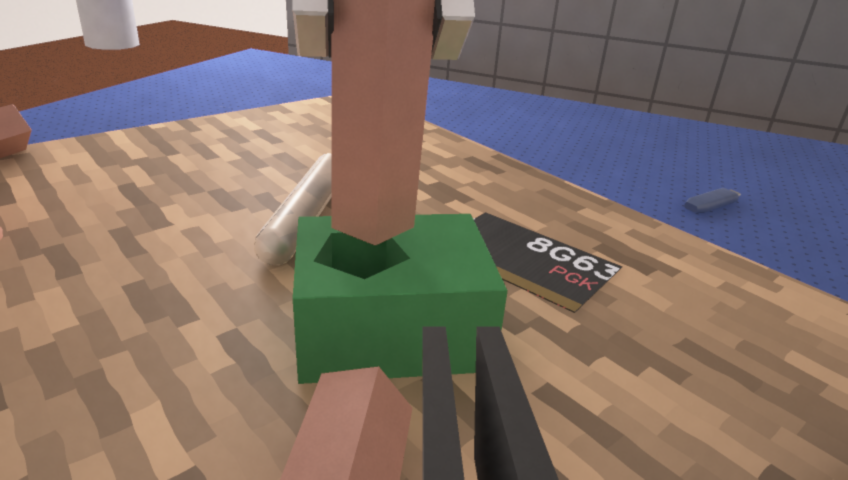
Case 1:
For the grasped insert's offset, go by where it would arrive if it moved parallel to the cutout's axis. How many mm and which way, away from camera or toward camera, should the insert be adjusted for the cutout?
5 mm toward the camera.
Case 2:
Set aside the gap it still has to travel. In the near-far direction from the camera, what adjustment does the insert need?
Move it nearer the camera.
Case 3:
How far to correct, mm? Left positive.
4 mm
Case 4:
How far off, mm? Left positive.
-4 mm
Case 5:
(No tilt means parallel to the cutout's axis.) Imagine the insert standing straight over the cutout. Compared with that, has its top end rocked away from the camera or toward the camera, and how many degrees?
Toward the camera, 6 degrees.
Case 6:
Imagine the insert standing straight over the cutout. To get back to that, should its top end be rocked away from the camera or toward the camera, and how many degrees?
Away from the camera, 6 degrees.
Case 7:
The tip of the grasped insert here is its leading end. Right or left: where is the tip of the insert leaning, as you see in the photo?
left
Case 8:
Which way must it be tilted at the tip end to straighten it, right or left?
right
